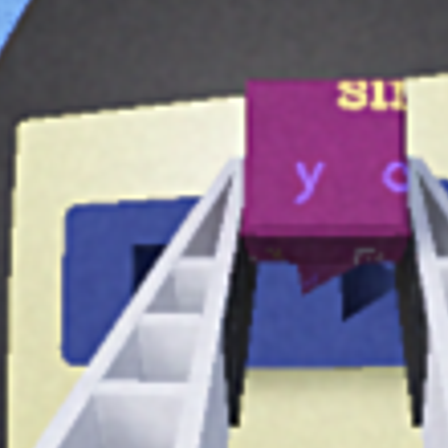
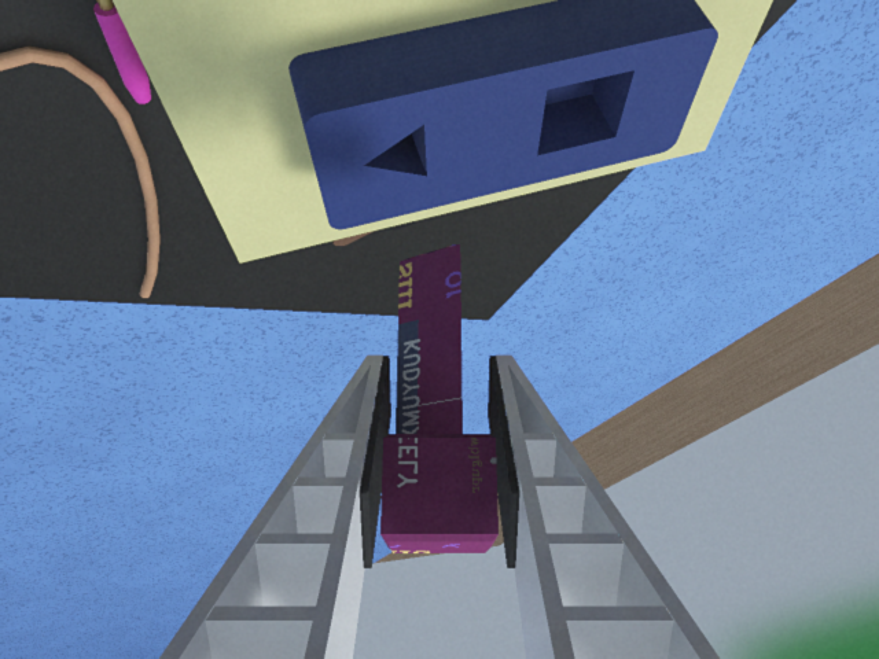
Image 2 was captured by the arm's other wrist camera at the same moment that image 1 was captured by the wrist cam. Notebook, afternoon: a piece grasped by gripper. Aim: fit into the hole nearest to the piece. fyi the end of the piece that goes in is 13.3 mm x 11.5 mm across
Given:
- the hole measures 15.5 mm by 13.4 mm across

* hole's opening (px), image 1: [363, 281]
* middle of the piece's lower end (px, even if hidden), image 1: [325, 257]
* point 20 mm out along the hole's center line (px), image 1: [335, 270]
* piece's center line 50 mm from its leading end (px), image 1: [325, 163]
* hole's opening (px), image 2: [405, 156]
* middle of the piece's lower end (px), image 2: [439, 258]
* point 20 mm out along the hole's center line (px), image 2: [431, 230]
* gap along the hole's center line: 2.56 cm
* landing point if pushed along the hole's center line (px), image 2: [405, 161]
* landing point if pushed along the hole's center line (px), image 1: [363, 272]
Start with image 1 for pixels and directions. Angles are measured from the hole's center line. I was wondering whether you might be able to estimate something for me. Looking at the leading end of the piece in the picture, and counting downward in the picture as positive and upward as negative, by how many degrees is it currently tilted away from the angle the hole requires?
+5.0°
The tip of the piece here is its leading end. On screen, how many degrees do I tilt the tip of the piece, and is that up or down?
5.0°, up
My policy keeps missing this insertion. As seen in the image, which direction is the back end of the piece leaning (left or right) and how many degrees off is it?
Right, 16.0 degrees
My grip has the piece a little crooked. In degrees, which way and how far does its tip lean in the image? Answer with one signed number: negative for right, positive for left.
16.0°
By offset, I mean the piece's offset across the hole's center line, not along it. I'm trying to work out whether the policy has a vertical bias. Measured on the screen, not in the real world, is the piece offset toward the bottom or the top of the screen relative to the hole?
Top
